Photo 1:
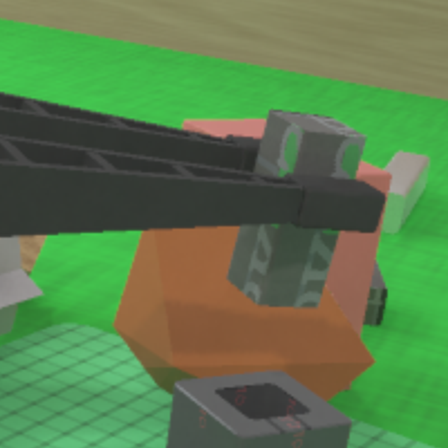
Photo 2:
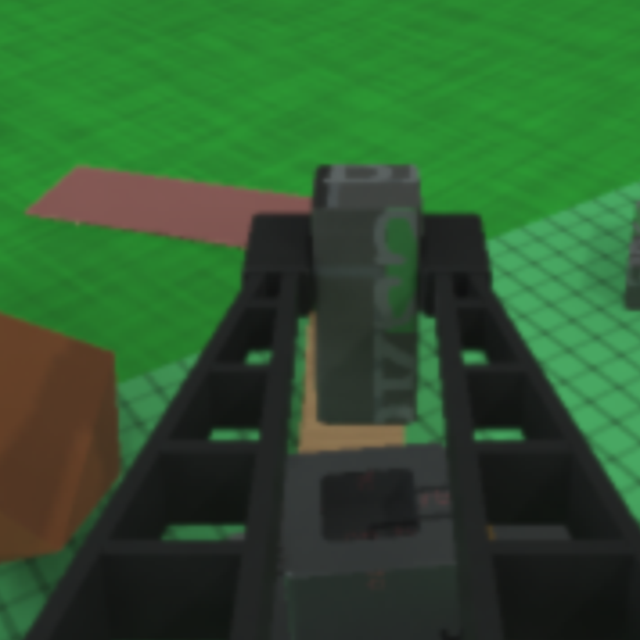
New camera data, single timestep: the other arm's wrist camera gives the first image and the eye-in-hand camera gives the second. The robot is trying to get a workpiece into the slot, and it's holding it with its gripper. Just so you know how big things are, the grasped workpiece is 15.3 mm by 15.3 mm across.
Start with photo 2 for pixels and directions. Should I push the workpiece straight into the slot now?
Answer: No. Swing the workpiece's top 3° to the left and 5° nearer to the camera, pivoting on its tip. Twist it 4° anticlockwise, as seen from its top. Shift the workpiece 0.6 mm to the left and 2.6 mm further from the camera. Then guide it straight in.
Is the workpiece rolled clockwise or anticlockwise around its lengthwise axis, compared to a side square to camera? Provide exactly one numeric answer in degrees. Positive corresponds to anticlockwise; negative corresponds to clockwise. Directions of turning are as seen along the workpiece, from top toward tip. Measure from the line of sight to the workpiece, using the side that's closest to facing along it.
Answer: 0
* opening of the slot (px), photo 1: (262, 400)
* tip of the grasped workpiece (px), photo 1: (271, 293)
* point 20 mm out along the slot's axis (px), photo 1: (276, 315)
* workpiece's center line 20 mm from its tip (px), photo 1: (296, 201)
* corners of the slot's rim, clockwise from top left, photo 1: (211, 389), (273, 382), (314, 412), (250, 420)
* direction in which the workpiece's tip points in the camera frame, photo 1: [-0.21, 0.88, 0.42]
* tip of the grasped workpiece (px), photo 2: (366, 396)
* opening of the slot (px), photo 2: (369, 504)
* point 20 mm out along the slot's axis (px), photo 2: (363, 412)
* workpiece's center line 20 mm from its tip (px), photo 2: (366, 284)
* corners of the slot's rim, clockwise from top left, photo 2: (318, 474), (412, 467), (422, 535), (322, 543)
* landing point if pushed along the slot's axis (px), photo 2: (373, 514)
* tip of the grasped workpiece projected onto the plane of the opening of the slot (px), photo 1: (253, 403)
